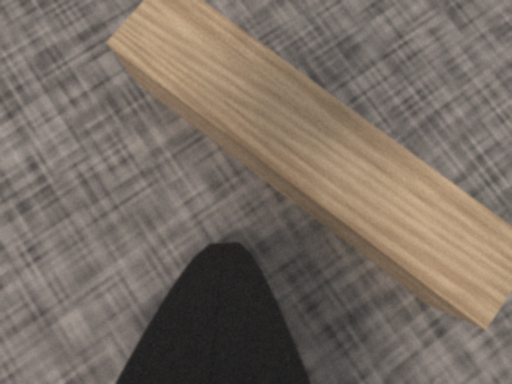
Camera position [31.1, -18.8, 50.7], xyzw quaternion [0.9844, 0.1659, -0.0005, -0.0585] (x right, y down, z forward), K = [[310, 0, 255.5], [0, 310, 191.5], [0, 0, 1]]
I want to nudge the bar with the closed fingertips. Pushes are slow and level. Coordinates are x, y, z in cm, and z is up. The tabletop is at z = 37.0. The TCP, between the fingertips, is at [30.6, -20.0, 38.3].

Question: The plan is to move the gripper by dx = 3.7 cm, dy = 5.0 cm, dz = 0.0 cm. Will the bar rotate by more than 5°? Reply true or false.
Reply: true

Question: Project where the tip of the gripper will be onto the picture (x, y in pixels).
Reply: [351, 164]

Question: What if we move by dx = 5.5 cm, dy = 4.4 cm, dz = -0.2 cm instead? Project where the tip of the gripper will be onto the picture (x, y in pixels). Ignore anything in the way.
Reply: [387, 194]
